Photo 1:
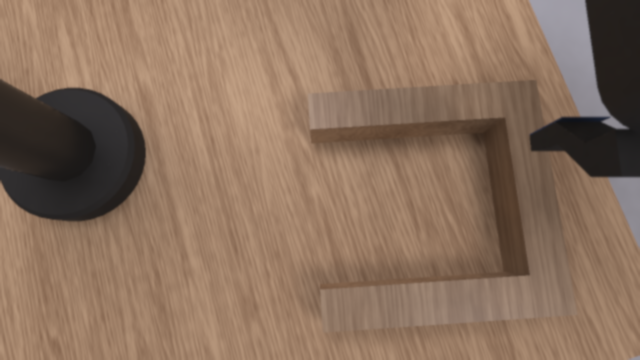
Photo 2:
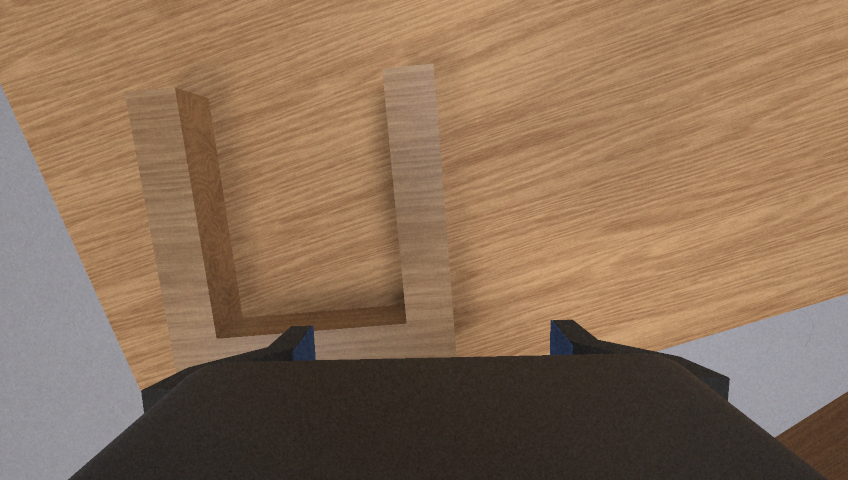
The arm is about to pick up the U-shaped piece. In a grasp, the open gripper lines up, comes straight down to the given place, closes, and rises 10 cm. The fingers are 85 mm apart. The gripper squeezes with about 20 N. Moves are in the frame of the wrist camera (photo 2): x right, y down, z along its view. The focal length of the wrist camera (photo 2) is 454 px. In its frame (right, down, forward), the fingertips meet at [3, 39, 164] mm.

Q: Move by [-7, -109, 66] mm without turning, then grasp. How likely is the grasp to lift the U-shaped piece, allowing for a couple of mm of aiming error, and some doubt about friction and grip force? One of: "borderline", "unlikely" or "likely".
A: likely

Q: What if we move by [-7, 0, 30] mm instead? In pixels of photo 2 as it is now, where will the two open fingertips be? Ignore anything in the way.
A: [314, 333] and [512, 328]

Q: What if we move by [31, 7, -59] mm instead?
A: [386, 443] and [754, 436]

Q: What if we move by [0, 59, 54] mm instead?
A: [342, 446] and [518, 443]

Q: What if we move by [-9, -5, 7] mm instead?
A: [296, 331] and [521, 326]

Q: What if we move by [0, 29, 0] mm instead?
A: [315, 431] and [549, 426]

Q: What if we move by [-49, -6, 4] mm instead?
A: [187, 332] and [415, 327]

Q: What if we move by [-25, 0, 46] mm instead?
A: [284, 325] and [467, 321]
